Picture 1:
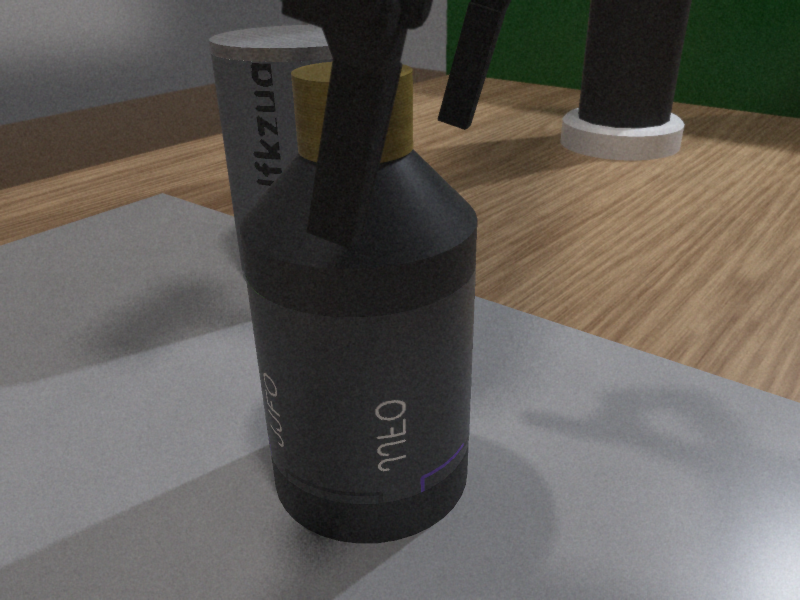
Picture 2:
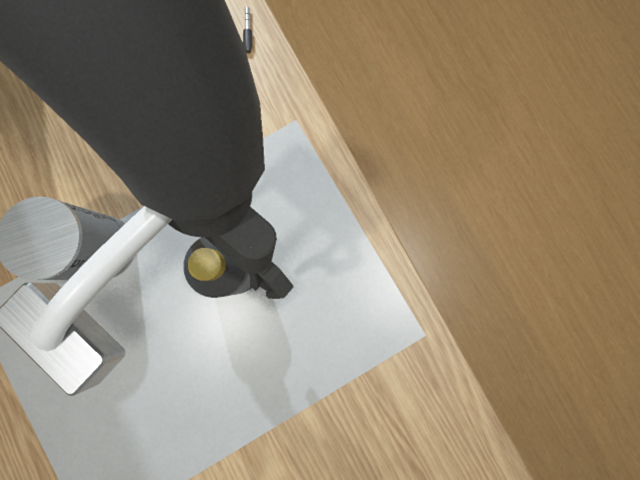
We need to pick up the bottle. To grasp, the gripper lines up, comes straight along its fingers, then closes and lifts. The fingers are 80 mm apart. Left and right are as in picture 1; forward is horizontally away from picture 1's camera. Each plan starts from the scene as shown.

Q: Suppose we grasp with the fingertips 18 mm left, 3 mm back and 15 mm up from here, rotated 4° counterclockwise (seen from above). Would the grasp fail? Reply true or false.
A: false

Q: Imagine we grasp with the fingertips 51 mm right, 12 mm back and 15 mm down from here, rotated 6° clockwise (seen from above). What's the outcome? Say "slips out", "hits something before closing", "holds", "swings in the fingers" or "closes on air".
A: closes on air

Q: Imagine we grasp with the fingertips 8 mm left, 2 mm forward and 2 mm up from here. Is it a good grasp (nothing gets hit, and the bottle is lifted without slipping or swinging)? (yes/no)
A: yes
